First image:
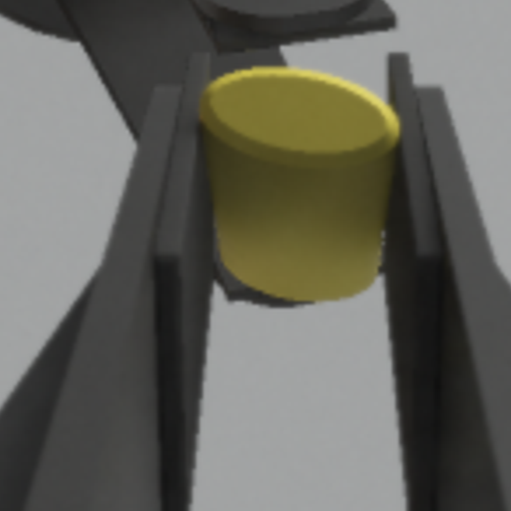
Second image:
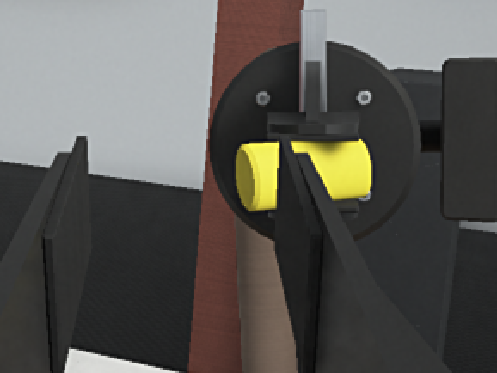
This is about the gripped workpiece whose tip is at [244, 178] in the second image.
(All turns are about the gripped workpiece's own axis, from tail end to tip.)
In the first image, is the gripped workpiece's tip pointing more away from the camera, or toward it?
Away

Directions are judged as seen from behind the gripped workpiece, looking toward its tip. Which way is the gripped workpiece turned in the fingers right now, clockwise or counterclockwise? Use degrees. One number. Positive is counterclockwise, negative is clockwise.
-10

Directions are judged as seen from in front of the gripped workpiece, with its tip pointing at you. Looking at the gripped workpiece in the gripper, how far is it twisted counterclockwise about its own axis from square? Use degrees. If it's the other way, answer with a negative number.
10
